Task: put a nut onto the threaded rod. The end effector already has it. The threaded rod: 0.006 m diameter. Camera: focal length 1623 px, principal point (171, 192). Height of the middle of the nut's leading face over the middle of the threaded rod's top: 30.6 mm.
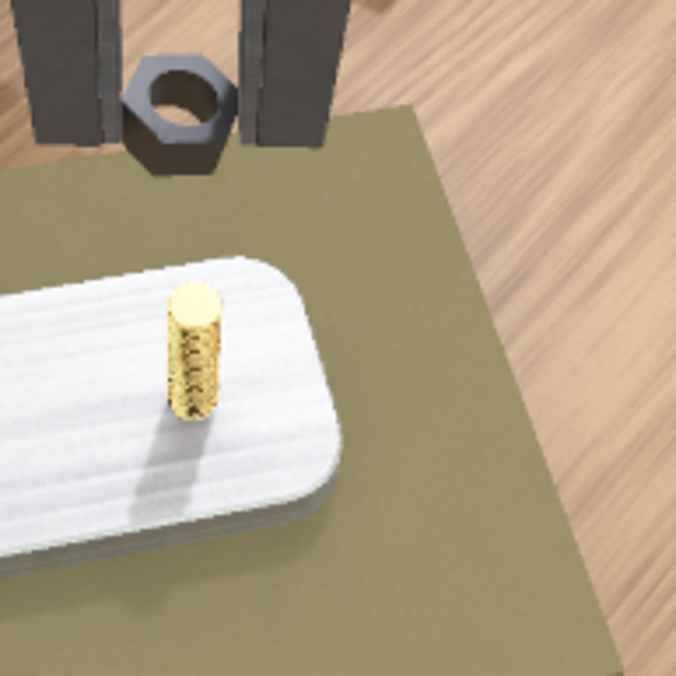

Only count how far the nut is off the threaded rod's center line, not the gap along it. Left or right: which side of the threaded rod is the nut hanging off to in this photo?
left
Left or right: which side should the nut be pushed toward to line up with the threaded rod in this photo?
right
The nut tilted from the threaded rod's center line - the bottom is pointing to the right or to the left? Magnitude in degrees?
12° left
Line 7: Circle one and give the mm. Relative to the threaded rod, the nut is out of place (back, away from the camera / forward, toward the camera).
Forward, toward the camera, 1.4 mm
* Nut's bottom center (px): (171, 133)
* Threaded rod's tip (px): (195, 303)
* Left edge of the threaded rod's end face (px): (167, 303)
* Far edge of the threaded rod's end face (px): (195, 280)
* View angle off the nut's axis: 40°
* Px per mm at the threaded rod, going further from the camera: 8.2
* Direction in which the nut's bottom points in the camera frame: [-0.20, 0.58, 0.79]
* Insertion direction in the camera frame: [0.00, 0.59, 0.81]
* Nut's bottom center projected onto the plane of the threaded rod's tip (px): (171, 314)
